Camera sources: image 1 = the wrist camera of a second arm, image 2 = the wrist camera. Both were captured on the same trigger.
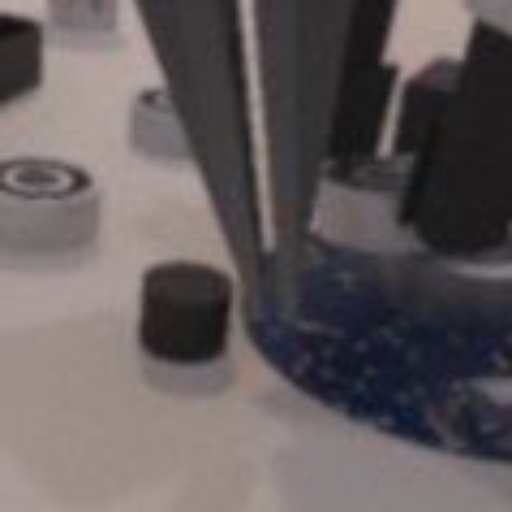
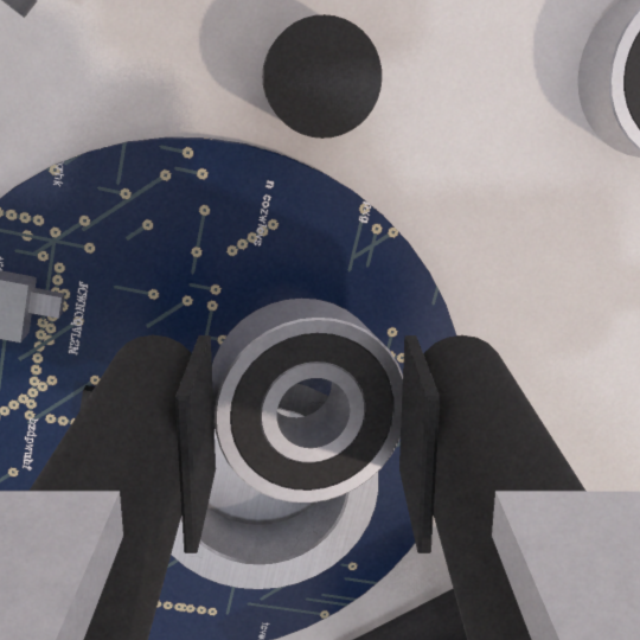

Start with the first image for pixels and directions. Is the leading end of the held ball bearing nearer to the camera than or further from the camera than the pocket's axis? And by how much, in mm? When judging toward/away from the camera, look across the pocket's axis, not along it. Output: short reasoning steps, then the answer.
The first image: leading end at (383, 229), pocket at (463, 236)
The second image: leading end at (298, 385), pocket at (262, 488)
Let g be the gap along the axis, d the offset away from the first image's camera, and s the offset to the right in the first image
s ≈ -17.2 mm
In the first image it looks -1.9 mm out along the axis: 0.93 g + 0.37 d + 0.01 s = -1.9
In the second image it looks 6.3 mm across the axis (right is positive): 0.63 d - 0.77 s = 6.3
Solving: g = 2.5 mm, d = -11.0 mm
Answer: nearer, 11.0 mm

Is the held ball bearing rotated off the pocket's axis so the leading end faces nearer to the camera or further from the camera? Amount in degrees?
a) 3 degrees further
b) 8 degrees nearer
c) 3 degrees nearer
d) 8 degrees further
c

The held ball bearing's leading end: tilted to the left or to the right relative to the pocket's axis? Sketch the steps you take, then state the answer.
Leading end at (383, 229)
10 mm back along its center line: (386, 183)
If it were straight, that would be at (391, 185)
The difference has a component of 5.8 px to the left
At about 4.79 px/mm, that's 5.8 / 4.79 = 1.2 mm
Its back end leans asin(1.2 / 10) = 7° that way, so its leading end points to the right
Answer: right
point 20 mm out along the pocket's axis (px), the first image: (482, 150)
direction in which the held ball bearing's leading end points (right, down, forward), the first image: [-0.03, 0.90, 0.43]
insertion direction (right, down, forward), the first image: [-0.14, 0.87, 0.48]
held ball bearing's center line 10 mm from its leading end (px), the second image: (311, 408)
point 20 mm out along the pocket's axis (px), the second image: (264, 559)
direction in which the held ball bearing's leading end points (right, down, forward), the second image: [-0.19, -0.23, 0.95]
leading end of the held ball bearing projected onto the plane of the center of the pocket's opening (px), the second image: (297, 379)
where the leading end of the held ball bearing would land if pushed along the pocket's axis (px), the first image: (381, 240)

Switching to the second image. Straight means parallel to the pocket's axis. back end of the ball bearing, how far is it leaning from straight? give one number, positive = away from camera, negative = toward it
-2°

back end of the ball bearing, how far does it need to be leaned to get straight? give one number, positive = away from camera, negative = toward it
+2°

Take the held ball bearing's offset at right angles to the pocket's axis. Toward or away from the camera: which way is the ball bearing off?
Toward the camera

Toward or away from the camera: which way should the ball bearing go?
Away from the camera
